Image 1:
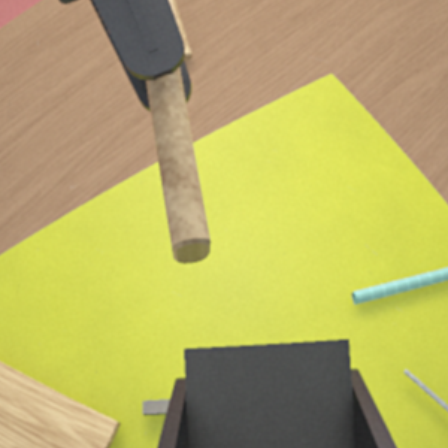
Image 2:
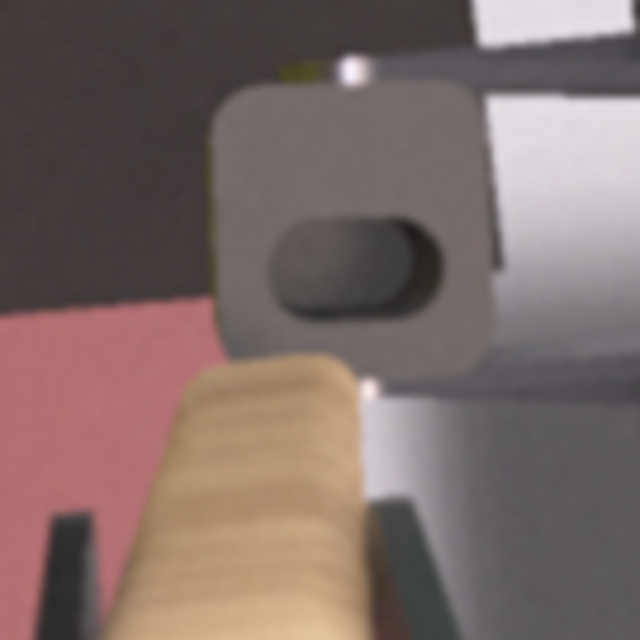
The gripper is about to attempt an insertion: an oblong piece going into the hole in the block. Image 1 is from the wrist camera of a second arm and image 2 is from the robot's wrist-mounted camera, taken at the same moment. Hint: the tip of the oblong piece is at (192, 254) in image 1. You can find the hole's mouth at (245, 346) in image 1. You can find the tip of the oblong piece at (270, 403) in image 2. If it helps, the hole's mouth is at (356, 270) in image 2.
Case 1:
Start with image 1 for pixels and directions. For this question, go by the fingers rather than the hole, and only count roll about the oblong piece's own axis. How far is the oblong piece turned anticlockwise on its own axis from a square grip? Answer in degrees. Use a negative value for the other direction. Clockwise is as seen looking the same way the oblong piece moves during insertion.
+6

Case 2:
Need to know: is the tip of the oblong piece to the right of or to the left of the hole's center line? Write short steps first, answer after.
Tip at (192, 254), hole at (245, 346)
Gap along the axis ≈ 26.3 mm
Pushed straight in, it lands at (196, 349)
Its miss has a component of 49.0 px to the left
Scale that way ≈ 3.86 px/mm
Offset = 49.0 / 3.86 = 12.7 mm
Answer: left

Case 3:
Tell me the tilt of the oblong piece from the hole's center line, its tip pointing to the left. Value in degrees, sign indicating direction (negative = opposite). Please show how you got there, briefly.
Tip at (192, 254)
50 mm back along its center line: (167, 103)
If it were straight, that would be at (187, 92)
The difference has a component of 21.5 px to the left
At about 3.26 px/mm, that's 21.5 / 3.26 = 6.6 mm
Its back end leans asin(6.6 / 50) = 8° that way, so its tip points to the right
Answer: -8

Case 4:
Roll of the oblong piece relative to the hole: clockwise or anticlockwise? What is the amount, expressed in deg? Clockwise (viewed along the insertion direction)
anticlockwise, 5 degrees

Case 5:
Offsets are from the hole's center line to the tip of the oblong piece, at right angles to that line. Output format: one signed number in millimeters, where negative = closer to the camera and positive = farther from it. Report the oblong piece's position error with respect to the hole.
13.6

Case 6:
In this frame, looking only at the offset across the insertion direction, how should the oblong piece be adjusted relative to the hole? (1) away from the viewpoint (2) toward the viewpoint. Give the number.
2

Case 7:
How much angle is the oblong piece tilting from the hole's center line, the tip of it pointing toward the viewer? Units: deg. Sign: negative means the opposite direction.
+6
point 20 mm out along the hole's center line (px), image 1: (241, 266)
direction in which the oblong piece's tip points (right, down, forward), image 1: [0.19, 0.95, -0.23]
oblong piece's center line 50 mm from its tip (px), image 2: (247, 557)
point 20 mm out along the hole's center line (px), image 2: (375, 277)
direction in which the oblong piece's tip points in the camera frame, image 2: [0.12, -0.17, 0.98]
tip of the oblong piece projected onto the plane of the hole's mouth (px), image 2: (258, 378)
